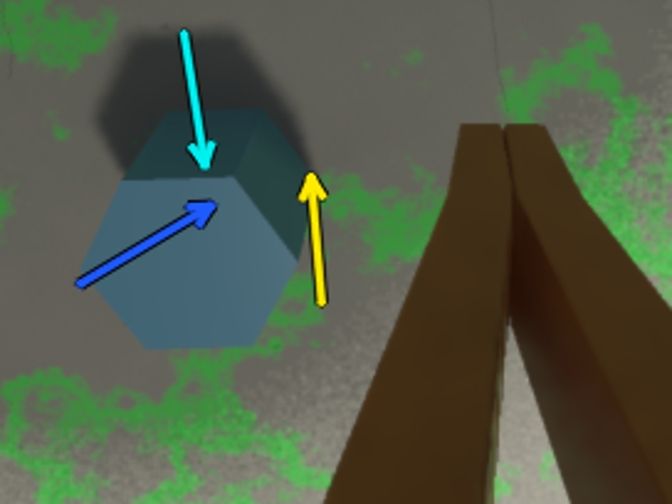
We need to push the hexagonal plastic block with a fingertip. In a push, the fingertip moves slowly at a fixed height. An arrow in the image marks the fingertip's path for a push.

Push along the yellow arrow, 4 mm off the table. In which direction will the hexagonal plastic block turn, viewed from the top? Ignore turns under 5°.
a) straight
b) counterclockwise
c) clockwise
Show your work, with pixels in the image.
The push goes from [321, 302] to [311, 177].
In the image, it goes mostly up.
The center of mass is at [207, 222]. Projected to the push's height, it's at [220, 193].
The push's line passes right of the center of mass.
Pushing up, right of the center of mass, turns it counterclockwise.
Answer: b
